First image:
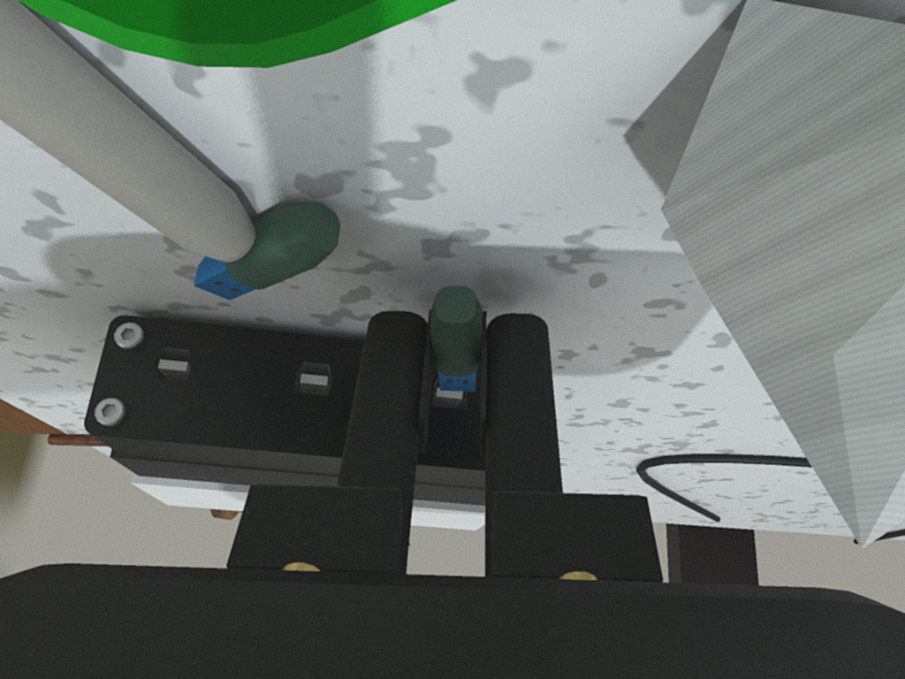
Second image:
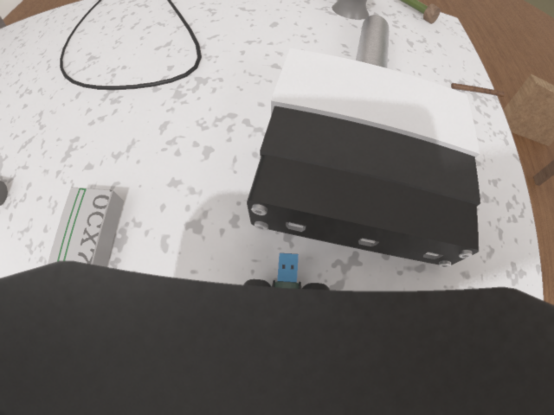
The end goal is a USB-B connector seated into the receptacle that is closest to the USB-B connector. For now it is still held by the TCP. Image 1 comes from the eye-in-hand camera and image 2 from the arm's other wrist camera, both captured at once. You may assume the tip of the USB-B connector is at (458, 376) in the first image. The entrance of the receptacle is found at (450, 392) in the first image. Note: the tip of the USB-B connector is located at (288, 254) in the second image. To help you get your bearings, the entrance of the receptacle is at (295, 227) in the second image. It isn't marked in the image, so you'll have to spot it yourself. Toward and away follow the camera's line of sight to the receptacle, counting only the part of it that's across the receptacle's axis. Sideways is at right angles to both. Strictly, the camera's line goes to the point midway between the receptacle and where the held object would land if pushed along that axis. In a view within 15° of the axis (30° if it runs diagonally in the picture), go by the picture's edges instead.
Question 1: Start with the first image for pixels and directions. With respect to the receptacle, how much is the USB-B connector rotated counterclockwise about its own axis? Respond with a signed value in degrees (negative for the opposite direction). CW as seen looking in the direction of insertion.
1
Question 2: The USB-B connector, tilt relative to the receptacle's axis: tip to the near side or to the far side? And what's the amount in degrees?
2° to the near side
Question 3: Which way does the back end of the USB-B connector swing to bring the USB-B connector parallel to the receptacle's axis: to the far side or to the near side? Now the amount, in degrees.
2° to the near side
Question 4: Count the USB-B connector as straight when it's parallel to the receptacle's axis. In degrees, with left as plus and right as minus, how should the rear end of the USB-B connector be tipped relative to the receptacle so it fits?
-10°
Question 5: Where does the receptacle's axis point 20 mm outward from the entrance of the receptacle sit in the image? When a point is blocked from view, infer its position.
(461, 366)
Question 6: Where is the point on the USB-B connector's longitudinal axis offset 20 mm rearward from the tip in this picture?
(456, 337)
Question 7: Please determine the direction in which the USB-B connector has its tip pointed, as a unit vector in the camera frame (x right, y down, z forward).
[0.02, 0.45, 0.89]
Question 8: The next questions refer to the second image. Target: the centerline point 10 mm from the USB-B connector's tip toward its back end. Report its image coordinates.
(287, 277)
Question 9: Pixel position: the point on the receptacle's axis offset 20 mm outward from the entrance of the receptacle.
(285, 270)
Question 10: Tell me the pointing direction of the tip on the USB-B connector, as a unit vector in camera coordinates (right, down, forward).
[0.07, -0.94, 0.32]
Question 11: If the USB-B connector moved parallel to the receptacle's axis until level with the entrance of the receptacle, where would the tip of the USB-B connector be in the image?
(295, 227)
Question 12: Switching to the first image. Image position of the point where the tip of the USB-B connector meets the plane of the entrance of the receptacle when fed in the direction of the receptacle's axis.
(450, 393)
